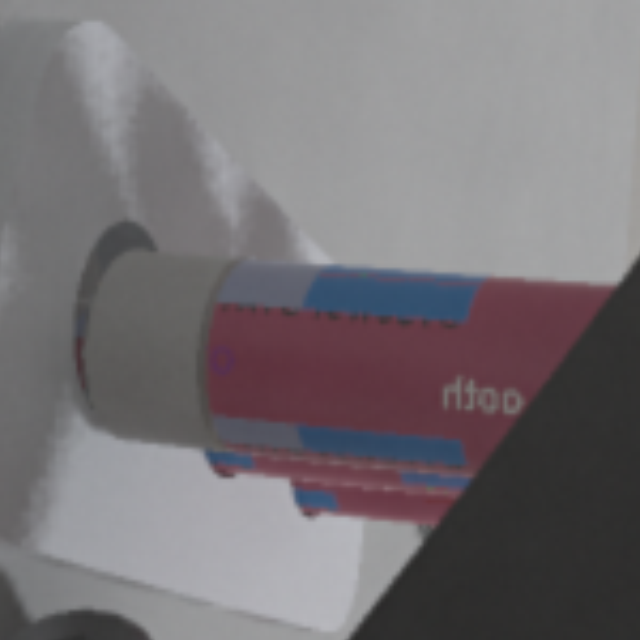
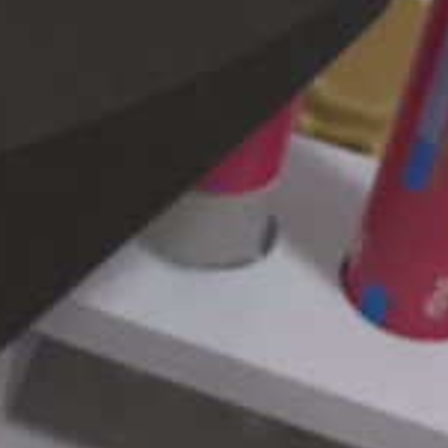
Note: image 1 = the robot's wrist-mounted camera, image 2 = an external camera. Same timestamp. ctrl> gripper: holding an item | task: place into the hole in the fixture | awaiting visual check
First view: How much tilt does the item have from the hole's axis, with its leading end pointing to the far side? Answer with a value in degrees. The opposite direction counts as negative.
0
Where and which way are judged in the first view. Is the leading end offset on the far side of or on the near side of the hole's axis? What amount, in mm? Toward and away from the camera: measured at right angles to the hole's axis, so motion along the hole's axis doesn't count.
2 mm to the near side
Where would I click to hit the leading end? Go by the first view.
[122, 344]
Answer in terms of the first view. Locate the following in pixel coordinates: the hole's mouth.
[123, 322]
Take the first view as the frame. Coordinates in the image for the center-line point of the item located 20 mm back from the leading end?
[306, 362]
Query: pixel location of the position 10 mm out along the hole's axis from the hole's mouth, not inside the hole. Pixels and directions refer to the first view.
[211, 330]
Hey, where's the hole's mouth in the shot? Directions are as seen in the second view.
[207, 220]
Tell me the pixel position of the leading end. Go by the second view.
[196, 223]
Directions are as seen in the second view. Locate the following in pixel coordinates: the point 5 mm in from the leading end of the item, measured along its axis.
[203, 196]
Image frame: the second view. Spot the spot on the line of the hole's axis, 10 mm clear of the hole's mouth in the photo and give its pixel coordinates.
[221, 166]
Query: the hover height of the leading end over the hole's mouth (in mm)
1
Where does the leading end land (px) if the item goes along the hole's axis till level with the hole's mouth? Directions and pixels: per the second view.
[195, 228]
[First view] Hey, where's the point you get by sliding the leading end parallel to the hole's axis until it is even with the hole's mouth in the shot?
[114, 343]
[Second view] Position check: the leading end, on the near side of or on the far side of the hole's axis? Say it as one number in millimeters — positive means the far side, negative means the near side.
-2
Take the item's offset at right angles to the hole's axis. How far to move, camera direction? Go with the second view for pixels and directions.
2 mm away from the camera.
